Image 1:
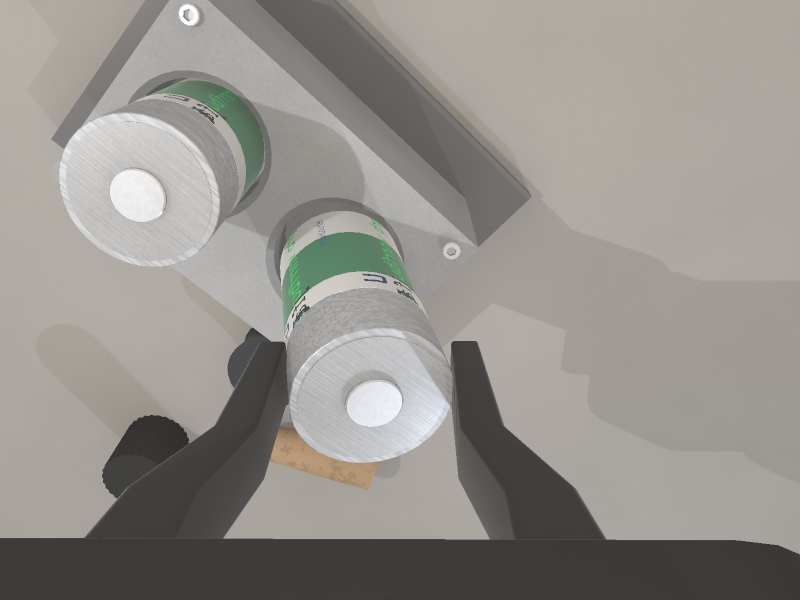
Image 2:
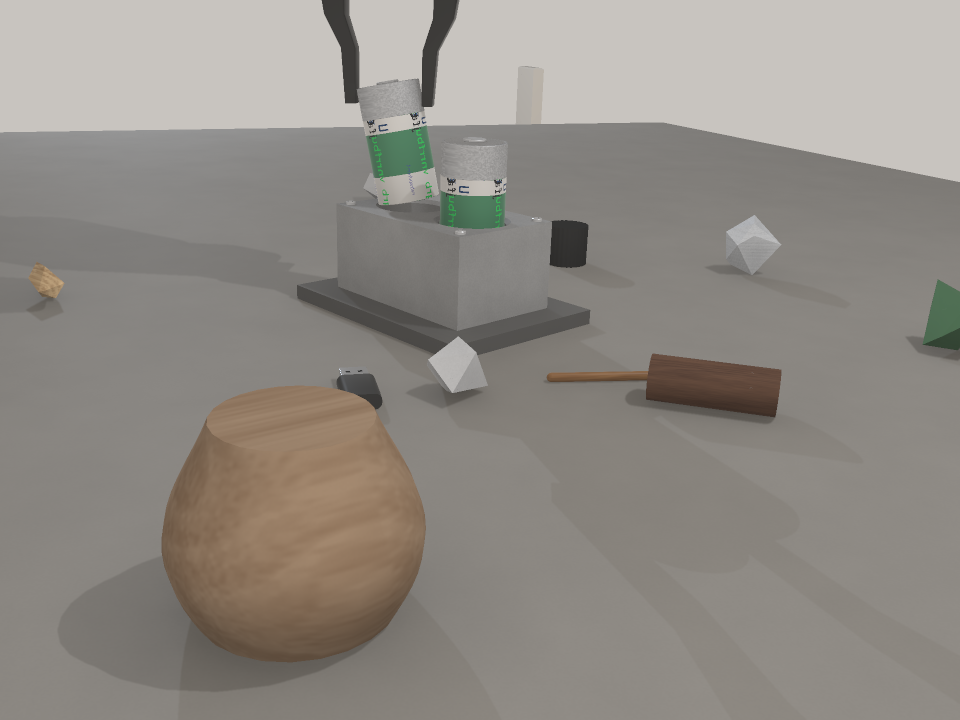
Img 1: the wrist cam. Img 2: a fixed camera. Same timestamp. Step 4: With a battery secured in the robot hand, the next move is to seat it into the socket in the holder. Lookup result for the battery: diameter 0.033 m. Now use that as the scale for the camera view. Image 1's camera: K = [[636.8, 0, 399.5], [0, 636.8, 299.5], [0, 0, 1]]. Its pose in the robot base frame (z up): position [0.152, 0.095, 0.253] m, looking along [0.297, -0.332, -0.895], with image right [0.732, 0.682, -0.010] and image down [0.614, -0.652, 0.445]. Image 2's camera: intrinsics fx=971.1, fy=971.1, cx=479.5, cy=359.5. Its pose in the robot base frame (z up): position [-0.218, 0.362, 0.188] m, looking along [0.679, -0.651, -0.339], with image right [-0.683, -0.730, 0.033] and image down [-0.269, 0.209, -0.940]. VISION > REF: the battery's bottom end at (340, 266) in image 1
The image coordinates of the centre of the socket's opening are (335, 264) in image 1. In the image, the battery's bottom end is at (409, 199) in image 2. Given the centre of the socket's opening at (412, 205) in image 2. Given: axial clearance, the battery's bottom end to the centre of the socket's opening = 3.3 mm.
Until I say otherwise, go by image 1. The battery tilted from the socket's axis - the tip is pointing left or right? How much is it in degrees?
Left, 12°

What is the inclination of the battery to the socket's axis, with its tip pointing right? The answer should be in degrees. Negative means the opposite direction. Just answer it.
-12

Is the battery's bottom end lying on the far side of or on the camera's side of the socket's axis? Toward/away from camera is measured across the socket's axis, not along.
Camera's side

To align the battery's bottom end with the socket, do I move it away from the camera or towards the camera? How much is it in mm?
Away, 1.4 mm

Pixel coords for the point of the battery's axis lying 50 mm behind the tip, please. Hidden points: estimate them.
(365, 368)

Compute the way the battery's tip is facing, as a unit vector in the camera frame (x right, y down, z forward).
[-0.19, -0.48, 0.86]

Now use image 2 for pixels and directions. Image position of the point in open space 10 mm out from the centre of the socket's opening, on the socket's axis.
(412, 186)

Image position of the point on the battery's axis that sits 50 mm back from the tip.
(391, 104)

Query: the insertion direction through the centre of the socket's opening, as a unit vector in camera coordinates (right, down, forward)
[-0.03, 0.94, 0.34]

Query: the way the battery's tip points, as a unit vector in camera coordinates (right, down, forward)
[0.16, 0.95, 0.28]

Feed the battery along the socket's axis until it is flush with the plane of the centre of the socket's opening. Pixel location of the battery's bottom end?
(408, 205)

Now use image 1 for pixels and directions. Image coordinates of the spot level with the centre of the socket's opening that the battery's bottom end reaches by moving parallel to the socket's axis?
(341, 261)
